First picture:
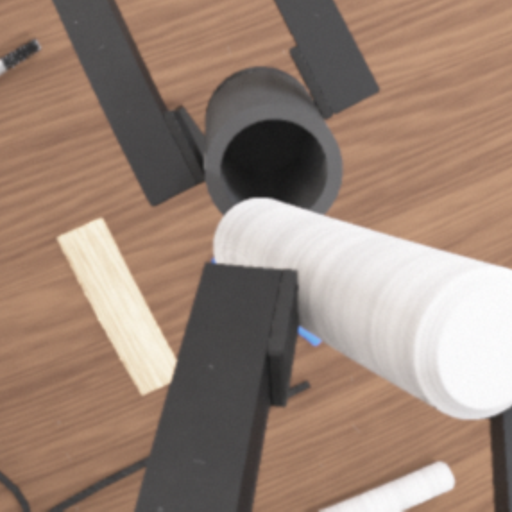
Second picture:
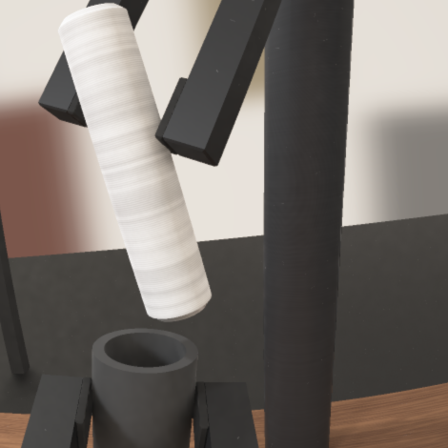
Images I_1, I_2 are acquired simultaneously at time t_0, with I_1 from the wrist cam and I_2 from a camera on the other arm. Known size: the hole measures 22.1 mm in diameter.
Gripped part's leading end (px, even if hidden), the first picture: (256, 243)
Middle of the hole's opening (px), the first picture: (274, 171)
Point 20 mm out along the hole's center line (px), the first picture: (282, 201)
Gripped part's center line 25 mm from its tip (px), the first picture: (303, 265)
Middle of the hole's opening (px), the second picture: (145, 348)
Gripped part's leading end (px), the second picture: (180, 309)
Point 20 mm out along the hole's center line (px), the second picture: (148, 277)
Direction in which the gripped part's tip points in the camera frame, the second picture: [0.29, 0.94, 0.17]
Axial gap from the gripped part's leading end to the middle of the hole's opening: 8 mm
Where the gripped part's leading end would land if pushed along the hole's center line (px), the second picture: (179, 336)
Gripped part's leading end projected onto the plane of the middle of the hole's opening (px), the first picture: (254, 229)
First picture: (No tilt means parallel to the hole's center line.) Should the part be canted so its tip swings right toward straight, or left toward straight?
Right
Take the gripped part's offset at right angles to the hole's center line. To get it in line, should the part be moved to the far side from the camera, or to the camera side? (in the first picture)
To the camera side, 12 mm.
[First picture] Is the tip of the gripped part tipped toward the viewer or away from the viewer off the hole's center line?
Away
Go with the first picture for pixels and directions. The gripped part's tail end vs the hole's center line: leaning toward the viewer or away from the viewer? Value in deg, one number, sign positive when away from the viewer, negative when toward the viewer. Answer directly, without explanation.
-8
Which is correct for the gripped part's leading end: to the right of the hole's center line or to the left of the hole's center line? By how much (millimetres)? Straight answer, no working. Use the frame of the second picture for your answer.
9 mm right
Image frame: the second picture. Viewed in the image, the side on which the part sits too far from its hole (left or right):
Right
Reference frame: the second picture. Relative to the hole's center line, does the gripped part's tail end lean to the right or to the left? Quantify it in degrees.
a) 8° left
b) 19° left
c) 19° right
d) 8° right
b
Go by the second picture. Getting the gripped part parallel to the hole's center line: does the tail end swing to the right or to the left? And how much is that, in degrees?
19° right
